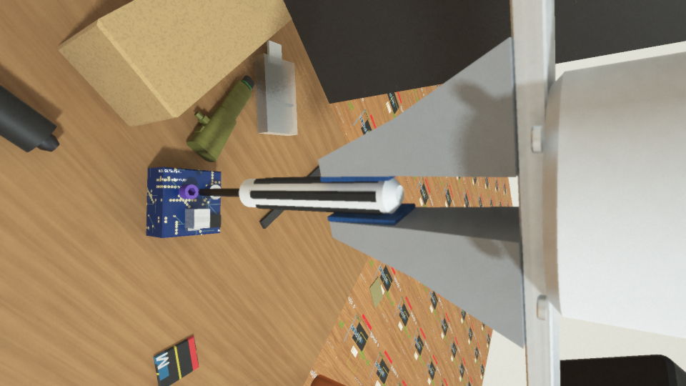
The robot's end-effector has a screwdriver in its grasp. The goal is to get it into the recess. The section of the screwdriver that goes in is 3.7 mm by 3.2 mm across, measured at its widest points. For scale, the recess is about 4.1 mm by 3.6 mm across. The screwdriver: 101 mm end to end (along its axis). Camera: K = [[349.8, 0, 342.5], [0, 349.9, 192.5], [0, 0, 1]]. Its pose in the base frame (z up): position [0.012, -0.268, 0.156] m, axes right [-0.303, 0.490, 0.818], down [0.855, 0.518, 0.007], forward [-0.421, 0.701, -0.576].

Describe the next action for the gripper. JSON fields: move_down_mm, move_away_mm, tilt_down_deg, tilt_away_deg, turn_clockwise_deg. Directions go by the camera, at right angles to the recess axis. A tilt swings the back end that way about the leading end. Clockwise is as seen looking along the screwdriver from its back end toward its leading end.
{"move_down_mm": -0.2, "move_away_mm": 0.1, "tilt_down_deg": 0, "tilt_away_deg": 0, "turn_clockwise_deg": 0}

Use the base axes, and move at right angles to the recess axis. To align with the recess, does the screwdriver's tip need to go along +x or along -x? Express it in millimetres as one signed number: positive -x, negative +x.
+0.2

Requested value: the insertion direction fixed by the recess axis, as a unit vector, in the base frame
[0.00, 0.00, -1.00]

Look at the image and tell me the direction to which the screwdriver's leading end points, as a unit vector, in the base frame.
[0.00, -0.01, -1.00]

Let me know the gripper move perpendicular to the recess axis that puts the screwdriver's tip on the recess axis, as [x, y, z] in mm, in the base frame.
[-0.2, 0.0, 0.0]

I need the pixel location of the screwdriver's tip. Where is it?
(201, 192)

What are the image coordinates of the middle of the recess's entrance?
(191, 191)

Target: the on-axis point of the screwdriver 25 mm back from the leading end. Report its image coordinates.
(236, 192)

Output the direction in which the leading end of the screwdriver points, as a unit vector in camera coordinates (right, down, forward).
[-0.82, -0.01, 0.57]

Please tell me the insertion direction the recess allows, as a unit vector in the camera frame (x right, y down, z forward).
[-0.82, -0.01, 0.58]

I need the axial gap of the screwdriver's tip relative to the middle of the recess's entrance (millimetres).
7.9

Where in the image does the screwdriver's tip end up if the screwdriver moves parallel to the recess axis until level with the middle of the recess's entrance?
(191, 192)

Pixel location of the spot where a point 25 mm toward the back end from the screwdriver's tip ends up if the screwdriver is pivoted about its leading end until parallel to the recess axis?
(236, 192)
